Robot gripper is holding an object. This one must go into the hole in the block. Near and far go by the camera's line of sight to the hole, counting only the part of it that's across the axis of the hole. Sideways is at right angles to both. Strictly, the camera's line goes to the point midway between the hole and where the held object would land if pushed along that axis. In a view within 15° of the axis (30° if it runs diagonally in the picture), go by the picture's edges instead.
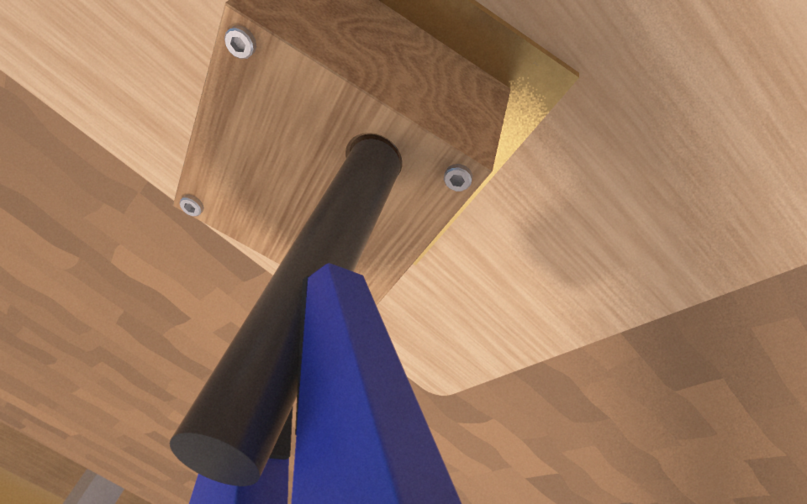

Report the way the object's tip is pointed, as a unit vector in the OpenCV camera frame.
[0.23, -0.64, 0.74]
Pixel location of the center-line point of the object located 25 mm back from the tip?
[340, 226]
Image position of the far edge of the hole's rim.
[364, 177]
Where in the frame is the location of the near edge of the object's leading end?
[385, 143]
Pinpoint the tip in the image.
[374, 163]
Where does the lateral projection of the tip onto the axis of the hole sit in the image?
[371, 163]
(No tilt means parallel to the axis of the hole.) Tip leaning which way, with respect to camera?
Away from the camera.
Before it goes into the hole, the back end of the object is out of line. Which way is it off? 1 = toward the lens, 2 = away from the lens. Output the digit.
1
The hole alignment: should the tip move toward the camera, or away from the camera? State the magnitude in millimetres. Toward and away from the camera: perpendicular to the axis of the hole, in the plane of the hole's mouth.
0.6 mm away
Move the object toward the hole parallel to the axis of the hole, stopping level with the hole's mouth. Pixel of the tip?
[376, 158]
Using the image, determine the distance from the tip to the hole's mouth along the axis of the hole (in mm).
1.8
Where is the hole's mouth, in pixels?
[373, 159]
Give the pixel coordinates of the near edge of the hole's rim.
[383, 139]
